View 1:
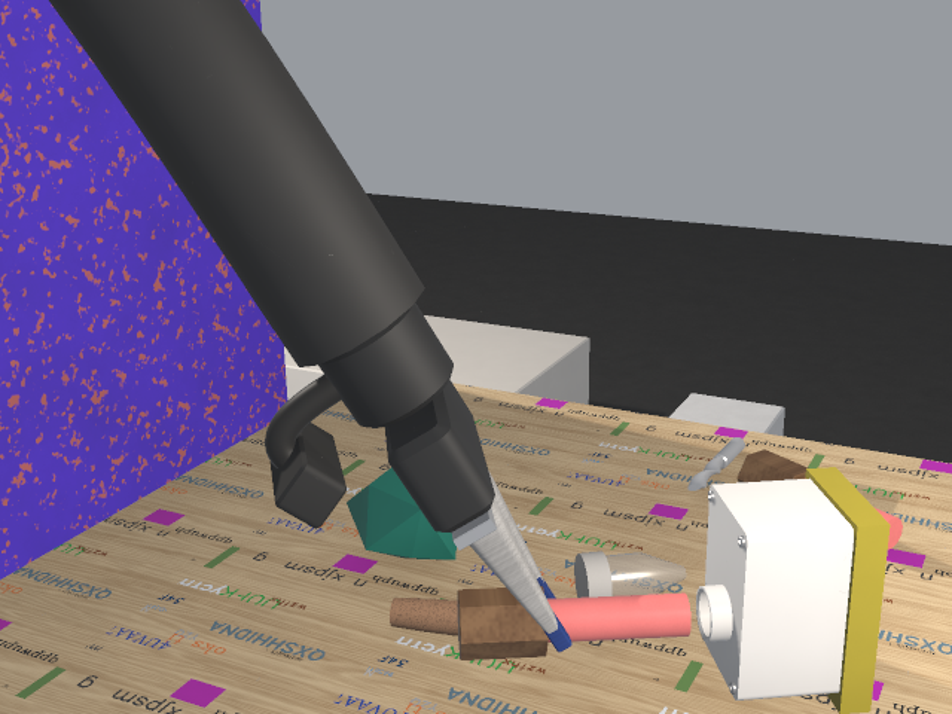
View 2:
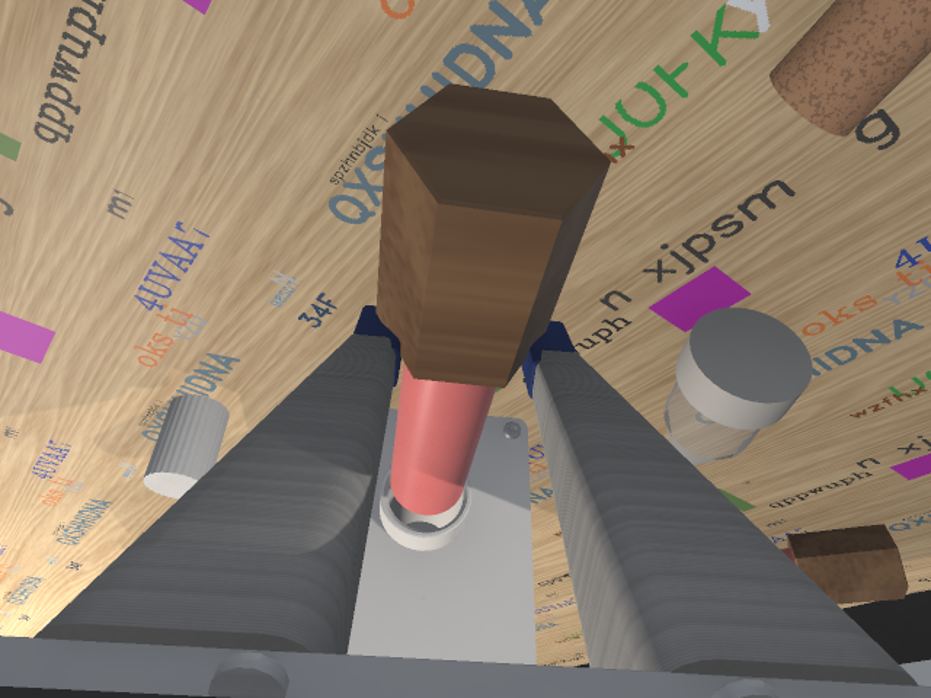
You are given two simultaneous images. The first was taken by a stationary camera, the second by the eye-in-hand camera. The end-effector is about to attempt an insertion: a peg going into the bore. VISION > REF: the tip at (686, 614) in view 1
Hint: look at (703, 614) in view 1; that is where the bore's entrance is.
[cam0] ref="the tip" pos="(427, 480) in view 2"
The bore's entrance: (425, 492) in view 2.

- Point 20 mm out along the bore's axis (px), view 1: (663, 616)
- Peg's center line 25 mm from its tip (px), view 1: (636, 616)
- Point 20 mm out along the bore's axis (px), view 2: (429, 460)
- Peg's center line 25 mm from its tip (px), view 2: (436, 436)
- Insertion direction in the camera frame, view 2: [-0.10, 0.61, 0.79]
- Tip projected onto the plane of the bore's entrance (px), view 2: (425, 493)
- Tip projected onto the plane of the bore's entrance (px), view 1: (703, 613)

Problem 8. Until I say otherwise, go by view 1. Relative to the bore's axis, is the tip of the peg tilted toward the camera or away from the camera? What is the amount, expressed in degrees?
Toward, 2°

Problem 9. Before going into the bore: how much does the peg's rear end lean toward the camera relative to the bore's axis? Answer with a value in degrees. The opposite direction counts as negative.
-2
